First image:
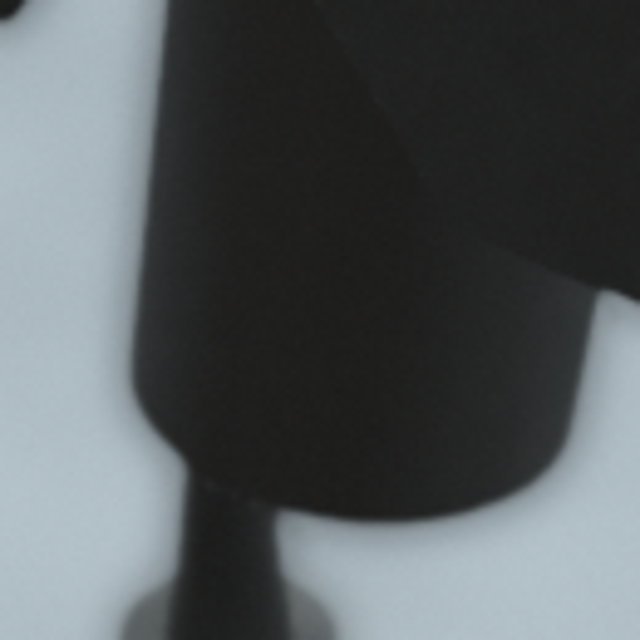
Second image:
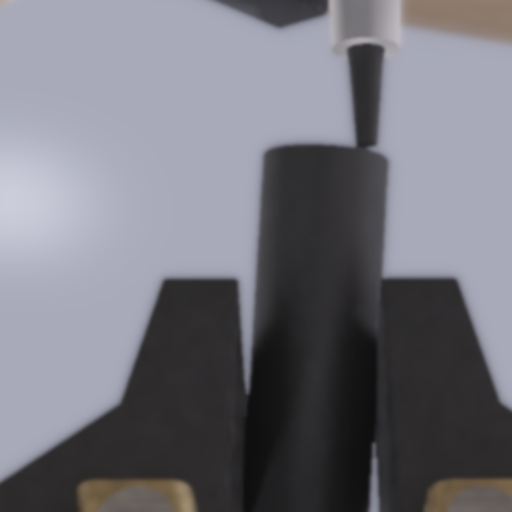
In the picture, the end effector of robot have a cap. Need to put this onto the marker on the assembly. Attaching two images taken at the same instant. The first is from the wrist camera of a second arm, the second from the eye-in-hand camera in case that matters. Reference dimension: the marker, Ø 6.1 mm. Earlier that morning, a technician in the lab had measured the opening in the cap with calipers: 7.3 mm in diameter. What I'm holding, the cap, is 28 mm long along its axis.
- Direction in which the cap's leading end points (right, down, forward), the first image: [-0.10, 0.76, 0.64]
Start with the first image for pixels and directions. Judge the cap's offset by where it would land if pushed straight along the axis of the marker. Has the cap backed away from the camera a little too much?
No
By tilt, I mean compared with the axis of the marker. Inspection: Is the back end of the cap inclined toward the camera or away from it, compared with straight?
The back end is inclined 2° away from the camera.
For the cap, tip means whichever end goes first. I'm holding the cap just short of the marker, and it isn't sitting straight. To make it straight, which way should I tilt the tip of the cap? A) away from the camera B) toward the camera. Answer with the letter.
A
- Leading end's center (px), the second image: [326, 154]
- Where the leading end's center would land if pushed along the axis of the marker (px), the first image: [349, 422]
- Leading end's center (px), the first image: [349, 398]
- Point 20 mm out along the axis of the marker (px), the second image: [369, 402]
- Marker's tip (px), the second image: [366, 144]
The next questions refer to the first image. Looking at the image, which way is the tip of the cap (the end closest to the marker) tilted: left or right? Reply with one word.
left
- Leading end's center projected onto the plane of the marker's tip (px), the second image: [326, 146]
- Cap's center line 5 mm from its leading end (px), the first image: [379, 204]
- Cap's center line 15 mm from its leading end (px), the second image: [315, 345]
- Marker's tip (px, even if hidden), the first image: [228, 374]
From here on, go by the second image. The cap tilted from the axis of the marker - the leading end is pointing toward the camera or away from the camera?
Toward
